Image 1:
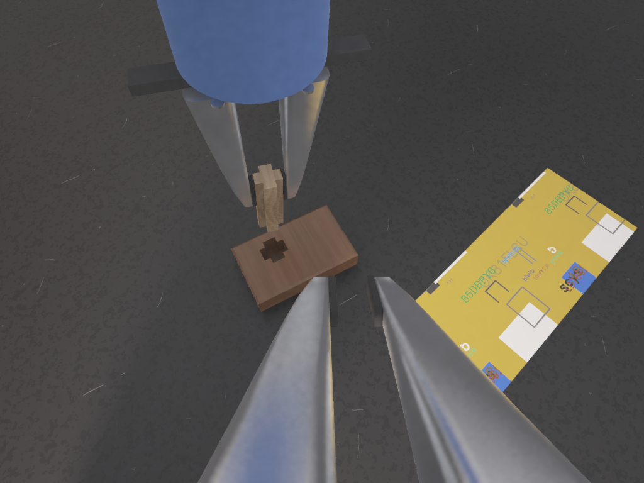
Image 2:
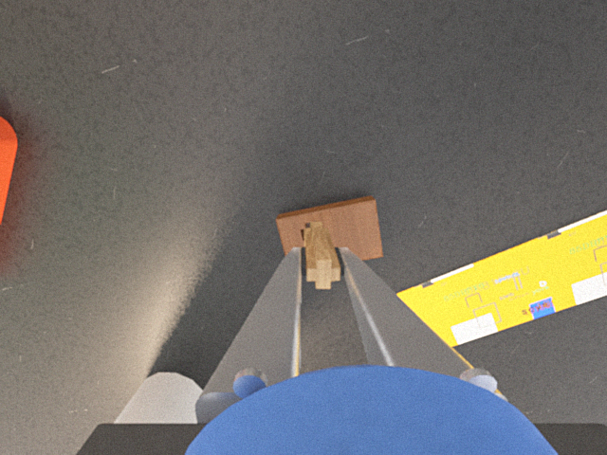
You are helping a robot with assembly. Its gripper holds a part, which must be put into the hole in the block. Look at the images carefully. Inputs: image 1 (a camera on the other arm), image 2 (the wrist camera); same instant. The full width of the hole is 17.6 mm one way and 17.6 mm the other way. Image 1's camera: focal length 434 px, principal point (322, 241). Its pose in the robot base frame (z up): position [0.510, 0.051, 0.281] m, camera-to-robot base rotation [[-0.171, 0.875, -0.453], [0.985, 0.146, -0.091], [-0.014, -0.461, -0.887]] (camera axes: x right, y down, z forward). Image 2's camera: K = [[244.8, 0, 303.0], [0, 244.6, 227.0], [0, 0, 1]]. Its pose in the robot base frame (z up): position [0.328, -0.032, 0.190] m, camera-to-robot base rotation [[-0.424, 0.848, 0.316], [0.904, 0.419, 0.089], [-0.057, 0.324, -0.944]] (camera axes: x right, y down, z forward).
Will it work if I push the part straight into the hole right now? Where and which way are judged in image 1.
No. Tilt the part's back end 5° left and 3° away from the camera, pivoting on its tip. Roll it 13° counterclockwise, as seen from its back end. Move the part 2.4 mm left and 8.8 mm toward the camera. Then slide it straight in.
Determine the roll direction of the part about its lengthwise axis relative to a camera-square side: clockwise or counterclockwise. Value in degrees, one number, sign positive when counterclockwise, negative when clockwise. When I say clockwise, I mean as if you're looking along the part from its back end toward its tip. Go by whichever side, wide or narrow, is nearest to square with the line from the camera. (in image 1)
+9
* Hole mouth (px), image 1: (273, 249)
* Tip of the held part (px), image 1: (270, 220)
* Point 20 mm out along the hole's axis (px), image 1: (270, 235)
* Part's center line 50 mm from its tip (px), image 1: (267, 176)
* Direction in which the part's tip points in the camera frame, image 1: [-0.08, 0.44, 0.89]
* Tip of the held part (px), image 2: (315, 232)
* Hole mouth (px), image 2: (312, 233)
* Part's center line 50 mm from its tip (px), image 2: (323, 274)
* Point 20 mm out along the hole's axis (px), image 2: (312, 243)
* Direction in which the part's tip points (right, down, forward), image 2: [-0.02, -0.37, 0.93]
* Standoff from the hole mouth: 23.5 mm
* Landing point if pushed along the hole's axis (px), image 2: (316, 221)
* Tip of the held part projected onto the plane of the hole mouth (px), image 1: (274, 237)
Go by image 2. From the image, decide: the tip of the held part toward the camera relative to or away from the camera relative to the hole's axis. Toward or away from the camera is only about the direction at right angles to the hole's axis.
Toward
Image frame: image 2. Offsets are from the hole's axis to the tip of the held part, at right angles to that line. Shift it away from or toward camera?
Away
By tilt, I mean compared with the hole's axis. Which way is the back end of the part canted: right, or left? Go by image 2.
It's canted right.
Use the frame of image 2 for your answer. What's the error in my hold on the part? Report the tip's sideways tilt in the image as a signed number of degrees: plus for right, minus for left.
-5°
